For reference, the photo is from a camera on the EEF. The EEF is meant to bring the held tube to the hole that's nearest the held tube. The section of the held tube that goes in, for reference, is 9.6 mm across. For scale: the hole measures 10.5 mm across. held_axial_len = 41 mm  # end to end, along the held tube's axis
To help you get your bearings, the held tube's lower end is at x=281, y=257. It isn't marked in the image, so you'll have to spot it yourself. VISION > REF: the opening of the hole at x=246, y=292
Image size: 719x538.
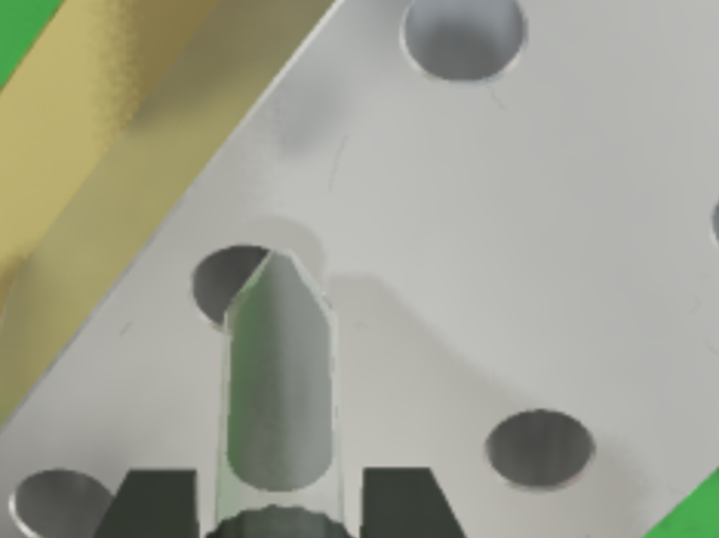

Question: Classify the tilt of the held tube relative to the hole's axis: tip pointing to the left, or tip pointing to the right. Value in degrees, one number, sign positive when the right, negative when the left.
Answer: -3

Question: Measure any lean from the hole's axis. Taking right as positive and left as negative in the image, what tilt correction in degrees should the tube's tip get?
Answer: 3°

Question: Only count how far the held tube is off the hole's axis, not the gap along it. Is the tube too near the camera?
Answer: Yes

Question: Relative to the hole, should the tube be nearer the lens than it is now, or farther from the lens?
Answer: Farther

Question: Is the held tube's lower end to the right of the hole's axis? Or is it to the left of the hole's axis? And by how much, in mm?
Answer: Right, 2.8 mm

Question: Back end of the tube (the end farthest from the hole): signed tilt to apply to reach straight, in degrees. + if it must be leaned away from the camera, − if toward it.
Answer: -2°

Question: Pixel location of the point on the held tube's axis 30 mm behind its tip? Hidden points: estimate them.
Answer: x=279, y=525

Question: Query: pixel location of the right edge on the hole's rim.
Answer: x=301, y=297

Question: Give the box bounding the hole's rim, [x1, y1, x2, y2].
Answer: [192, 248, 301, 334]

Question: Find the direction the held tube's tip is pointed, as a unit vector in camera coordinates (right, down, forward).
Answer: [-0.03, -0.51, 0.86]

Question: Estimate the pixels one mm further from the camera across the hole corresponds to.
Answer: 8.3

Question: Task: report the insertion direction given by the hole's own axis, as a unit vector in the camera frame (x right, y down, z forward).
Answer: [0.02, -0.48, 0.88]

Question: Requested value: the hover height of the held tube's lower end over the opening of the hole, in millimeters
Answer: 8.6 mm

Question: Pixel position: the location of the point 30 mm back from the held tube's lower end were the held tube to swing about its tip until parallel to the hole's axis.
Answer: x=257, y=515

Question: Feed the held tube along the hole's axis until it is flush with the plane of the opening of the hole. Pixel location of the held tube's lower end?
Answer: x=286, y=199
